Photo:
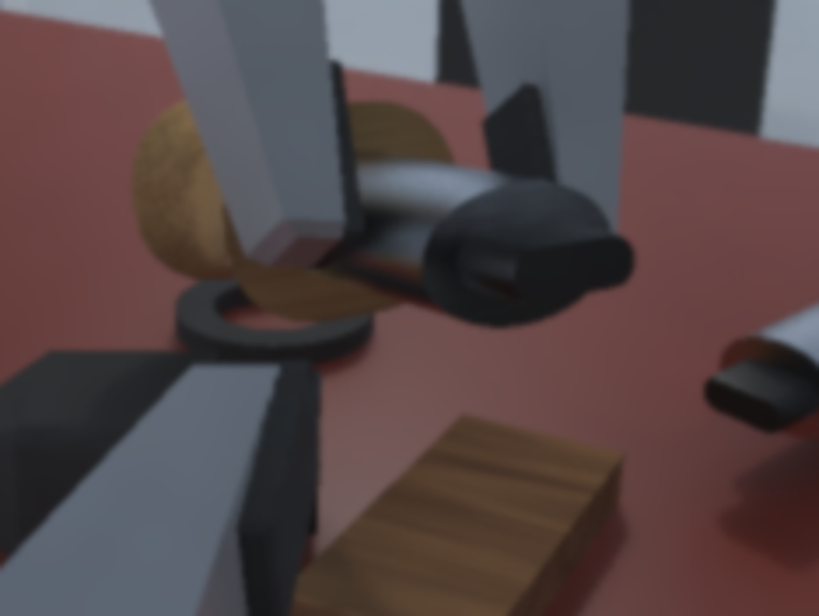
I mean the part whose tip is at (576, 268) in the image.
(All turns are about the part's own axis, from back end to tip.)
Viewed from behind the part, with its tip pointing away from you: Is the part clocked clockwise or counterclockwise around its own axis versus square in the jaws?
clockwise

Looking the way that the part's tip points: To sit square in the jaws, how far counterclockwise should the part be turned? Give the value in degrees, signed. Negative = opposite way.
10

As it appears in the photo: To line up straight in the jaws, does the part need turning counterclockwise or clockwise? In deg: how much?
10 deg clockwise

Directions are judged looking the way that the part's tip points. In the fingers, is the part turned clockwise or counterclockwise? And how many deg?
10 deg clockwise
